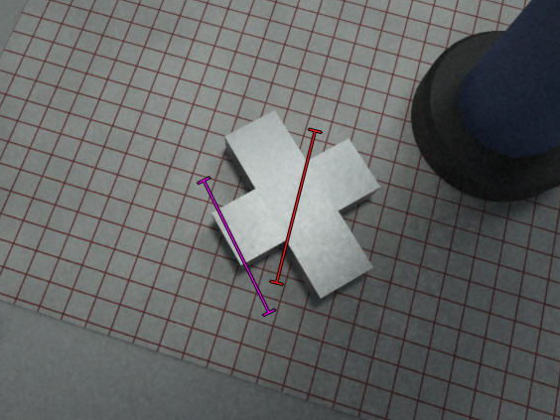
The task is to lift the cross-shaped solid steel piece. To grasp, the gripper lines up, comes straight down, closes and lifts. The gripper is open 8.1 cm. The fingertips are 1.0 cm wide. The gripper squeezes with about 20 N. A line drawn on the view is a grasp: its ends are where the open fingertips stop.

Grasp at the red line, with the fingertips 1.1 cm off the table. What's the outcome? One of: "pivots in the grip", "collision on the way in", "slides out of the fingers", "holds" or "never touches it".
holds
